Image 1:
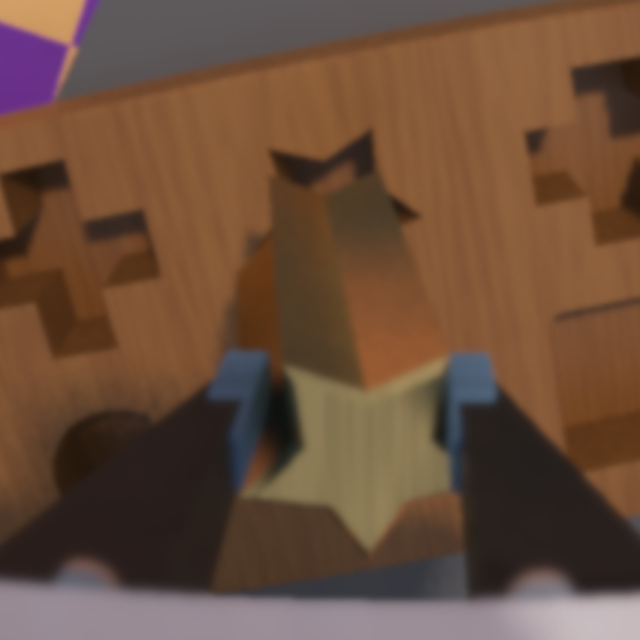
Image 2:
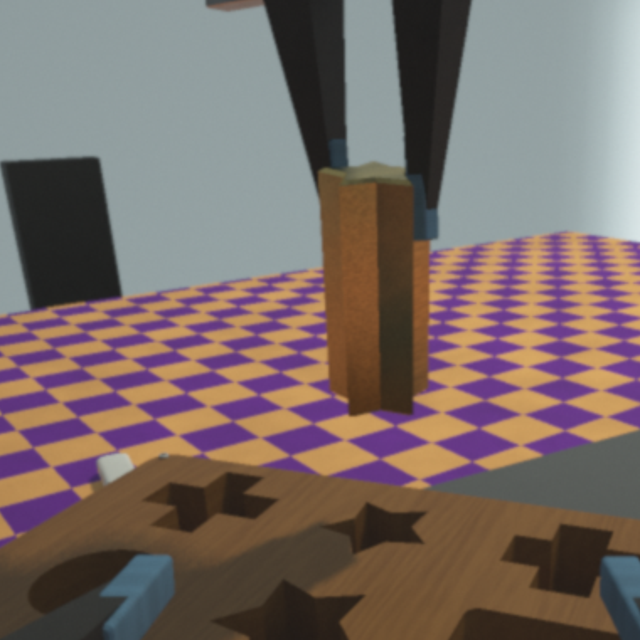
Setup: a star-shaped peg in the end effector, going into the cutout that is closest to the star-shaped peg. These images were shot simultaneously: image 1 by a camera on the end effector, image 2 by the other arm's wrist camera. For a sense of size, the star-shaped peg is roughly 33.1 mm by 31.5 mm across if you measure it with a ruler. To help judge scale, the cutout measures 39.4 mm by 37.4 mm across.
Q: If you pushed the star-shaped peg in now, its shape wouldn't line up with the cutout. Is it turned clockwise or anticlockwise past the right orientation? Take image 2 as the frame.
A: It's turned clockwise past it.
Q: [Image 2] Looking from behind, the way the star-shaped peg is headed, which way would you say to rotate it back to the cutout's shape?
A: Counterclockwise.
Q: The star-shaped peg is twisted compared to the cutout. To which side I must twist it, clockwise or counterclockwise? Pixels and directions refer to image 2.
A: Counterclockwise
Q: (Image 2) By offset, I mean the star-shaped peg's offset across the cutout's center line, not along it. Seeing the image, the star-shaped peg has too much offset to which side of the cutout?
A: The right
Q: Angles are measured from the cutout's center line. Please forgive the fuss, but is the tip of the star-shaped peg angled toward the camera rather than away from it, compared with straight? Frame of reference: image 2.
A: No
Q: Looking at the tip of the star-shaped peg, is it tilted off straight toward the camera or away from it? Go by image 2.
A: Away
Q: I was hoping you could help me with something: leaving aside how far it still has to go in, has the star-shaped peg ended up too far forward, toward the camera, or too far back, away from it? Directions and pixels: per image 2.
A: back
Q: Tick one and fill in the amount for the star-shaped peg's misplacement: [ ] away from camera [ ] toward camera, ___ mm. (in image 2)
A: Away from camera, 5.9 mm
